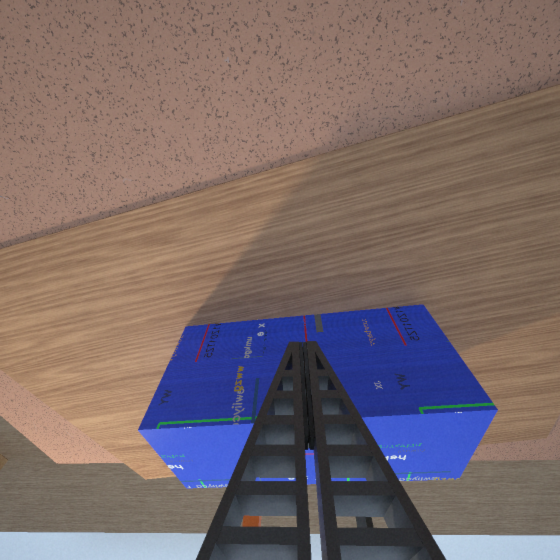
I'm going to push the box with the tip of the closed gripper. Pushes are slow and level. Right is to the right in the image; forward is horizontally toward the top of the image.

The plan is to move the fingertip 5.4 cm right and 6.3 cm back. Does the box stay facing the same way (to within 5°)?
No

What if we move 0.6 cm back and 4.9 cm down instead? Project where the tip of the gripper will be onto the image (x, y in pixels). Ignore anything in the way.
[297, 286]

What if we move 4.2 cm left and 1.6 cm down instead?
[199, 316]

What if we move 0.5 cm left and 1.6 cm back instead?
[288, 376]

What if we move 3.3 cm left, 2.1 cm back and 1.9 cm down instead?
[228, 347]

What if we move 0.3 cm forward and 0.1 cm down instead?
[302, 340]

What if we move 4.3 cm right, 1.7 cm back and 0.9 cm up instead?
[418, 401]

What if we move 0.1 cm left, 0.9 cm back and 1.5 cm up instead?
[300, 400]
